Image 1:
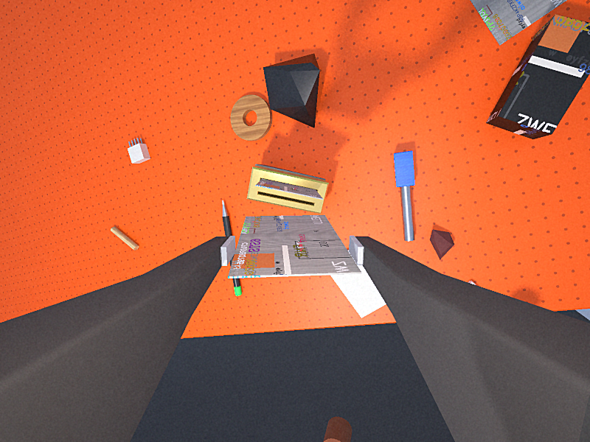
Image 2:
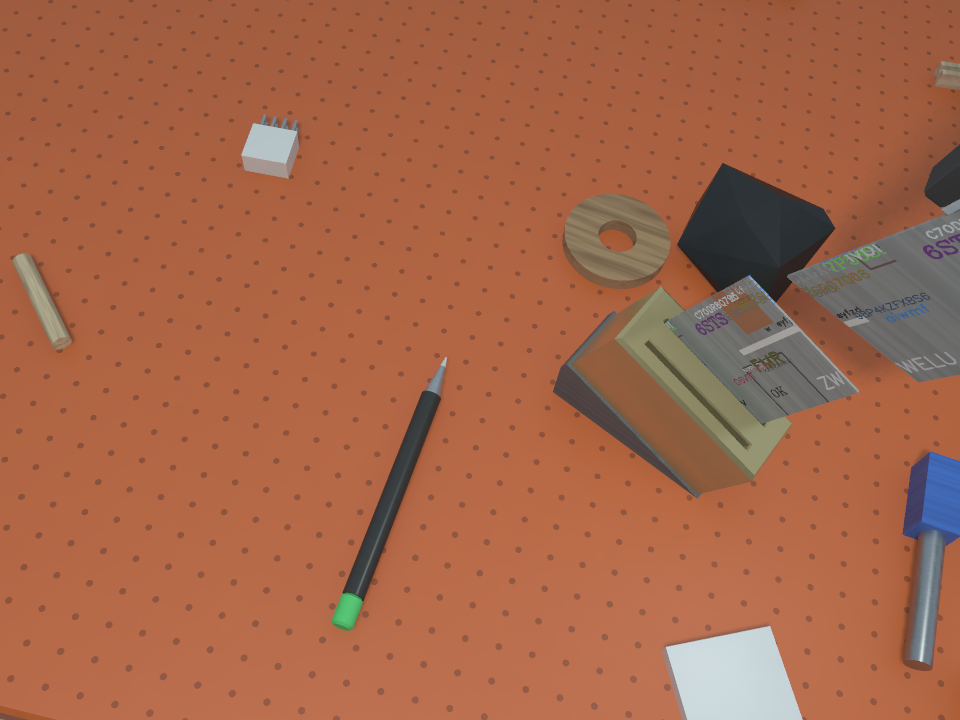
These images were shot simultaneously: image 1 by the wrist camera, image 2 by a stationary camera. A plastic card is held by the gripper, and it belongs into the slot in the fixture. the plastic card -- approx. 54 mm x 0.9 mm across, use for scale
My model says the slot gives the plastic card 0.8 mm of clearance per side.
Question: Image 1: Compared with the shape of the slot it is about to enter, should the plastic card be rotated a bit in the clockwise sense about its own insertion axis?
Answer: Yes

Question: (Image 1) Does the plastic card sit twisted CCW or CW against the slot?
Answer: It sits twisted 12° CCW.

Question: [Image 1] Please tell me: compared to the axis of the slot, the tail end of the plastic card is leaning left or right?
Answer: right

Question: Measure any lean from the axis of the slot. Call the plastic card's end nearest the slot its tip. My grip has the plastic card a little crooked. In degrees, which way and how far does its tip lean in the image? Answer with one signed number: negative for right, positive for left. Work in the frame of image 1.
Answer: 3°

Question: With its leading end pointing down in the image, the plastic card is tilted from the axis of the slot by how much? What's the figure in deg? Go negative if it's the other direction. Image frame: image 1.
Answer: -4

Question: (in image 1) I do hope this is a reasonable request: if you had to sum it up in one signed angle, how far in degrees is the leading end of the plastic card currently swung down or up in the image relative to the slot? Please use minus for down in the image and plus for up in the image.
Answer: +4°

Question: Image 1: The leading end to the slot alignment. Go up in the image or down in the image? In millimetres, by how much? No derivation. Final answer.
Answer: down, 0.4 mm
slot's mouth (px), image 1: [286, 198]
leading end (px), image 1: [285, 216]
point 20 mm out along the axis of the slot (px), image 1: [286, 201]
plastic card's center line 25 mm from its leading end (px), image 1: [287, 227]
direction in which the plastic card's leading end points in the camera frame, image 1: [-0.08, -0.29, 0.95]
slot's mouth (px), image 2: [698, 394]
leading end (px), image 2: [853, 329]
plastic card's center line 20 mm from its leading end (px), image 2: [904, 315]
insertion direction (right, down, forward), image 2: [-0.34, 0.25, 0.91]
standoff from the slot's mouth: 84.1 mm
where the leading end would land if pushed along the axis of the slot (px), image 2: [698, 393]
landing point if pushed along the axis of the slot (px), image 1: [286, 198]

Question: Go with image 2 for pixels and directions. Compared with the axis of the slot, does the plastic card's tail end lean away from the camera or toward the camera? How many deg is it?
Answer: toward, 2 degrees

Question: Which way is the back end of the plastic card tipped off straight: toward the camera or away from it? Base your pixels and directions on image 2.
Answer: The back end is tipped toward the camera.
